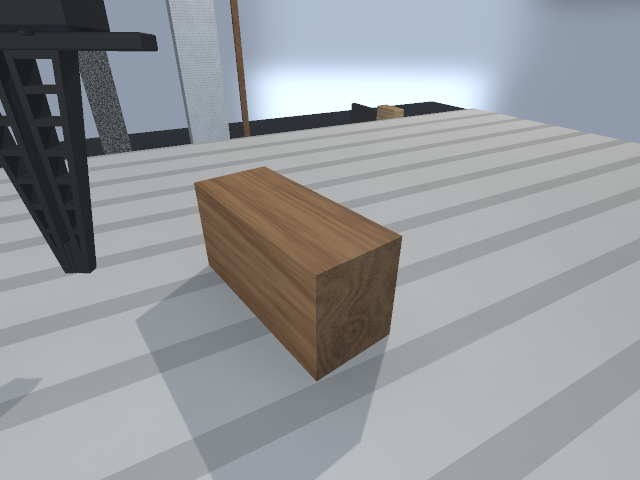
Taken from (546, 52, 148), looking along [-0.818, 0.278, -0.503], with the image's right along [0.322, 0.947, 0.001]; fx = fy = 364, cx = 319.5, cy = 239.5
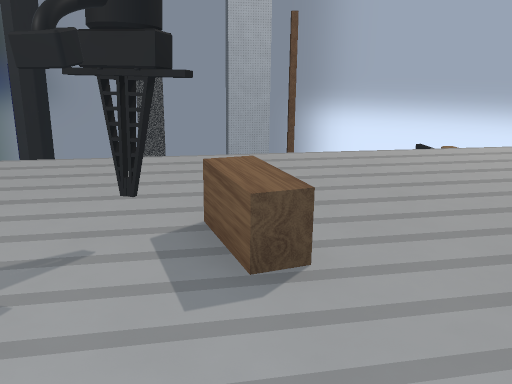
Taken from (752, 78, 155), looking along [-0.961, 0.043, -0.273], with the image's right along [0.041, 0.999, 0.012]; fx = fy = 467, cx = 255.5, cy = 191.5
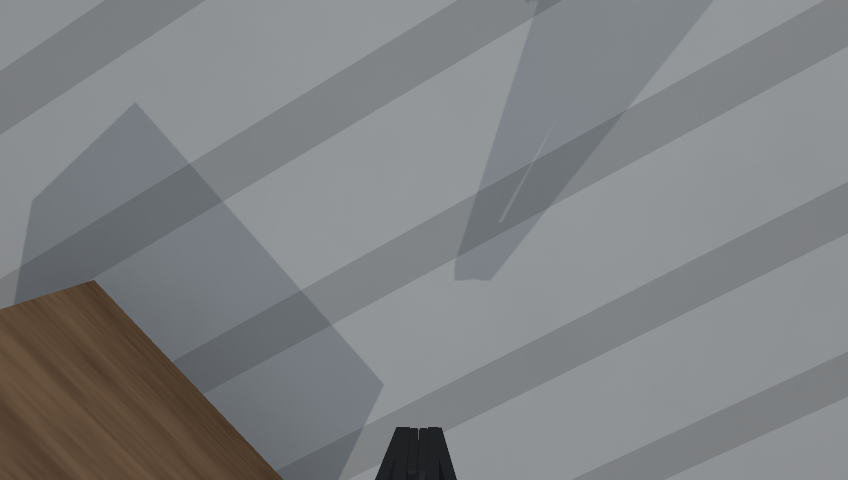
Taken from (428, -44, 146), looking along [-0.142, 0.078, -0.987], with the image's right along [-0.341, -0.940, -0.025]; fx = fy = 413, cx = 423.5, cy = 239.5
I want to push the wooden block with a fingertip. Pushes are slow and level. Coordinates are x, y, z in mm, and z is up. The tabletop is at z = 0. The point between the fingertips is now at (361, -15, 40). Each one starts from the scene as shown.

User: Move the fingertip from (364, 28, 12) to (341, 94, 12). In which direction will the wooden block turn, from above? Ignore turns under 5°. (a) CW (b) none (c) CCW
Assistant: a

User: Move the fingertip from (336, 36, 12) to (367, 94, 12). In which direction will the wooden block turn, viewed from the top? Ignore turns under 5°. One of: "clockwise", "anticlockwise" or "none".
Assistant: clockwise

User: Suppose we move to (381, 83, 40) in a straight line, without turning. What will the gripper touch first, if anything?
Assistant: The wooden block

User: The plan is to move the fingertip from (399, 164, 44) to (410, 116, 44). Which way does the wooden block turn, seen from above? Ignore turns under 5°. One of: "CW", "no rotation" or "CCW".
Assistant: CW

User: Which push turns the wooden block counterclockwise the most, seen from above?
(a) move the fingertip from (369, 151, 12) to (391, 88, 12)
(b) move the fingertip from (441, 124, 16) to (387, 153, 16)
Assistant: (b)

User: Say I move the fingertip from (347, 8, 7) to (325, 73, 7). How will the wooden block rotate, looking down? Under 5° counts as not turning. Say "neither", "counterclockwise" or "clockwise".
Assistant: clockwise
